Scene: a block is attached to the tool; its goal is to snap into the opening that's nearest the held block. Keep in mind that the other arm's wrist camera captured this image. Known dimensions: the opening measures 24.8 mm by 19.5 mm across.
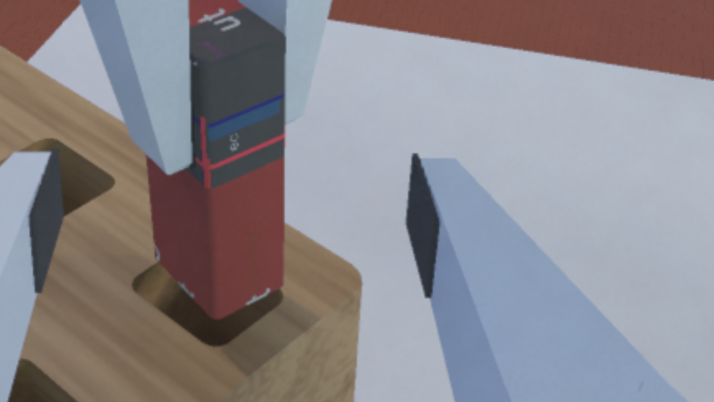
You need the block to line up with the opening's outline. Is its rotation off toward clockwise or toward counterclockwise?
It's off toward clockwise.
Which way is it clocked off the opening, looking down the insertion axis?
Clockwise
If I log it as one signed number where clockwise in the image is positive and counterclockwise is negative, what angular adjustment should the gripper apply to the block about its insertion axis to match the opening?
-10°
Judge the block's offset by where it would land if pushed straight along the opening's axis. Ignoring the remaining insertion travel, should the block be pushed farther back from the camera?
Yes.
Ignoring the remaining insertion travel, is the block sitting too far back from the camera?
No.
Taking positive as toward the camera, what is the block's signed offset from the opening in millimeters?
+2.8 mm
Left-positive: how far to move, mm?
2.2 mm
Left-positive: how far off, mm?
-2.2 mm
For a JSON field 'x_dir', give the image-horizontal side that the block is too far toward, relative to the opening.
right
